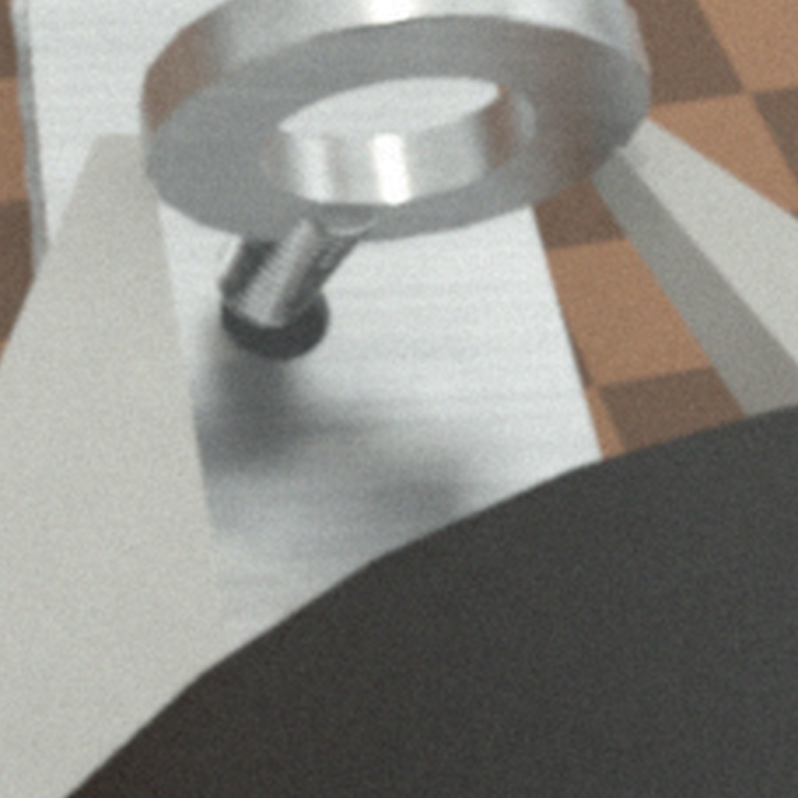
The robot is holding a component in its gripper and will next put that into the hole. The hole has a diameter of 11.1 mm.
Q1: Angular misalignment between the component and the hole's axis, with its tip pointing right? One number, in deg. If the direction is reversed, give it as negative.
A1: -11
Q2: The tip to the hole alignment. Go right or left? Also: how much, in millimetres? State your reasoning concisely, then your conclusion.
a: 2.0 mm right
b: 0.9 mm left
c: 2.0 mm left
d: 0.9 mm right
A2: Tip at (262, 279), hole at (275, 311)
Gap along the axis ≈ 4.5 mm
Pushed straight in, it lands at (256, 304)
Its miss has a component of 20.3 px left
Scale that way ≈ 10.19 px/mm
Offset = 20.3 / 10.19 = 2.0 mm
So: a
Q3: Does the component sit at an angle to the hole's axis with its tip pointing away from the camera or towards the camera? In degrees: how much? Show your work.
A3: If it were straight, the component would be seen about 34° from end-on
It's seen about 29° from end-on
Its top leans 34 - 29 = 5° towards the camera, so its tip points away from the camera
So: Away, 5 degrees
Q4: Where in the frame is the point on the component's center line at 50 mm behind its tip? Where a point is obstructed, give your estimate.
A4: (461, 21)
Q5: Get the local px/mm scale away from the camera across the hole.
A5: 8.6
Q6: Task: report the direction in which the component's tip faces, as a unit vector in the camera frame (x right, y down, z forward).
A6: [-0.25, 0.50, 0.83]
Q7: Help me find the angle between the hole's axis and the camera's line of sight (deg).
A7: 33 degrees
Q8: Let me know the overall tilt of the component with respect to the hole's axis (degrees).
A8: 13 degrees
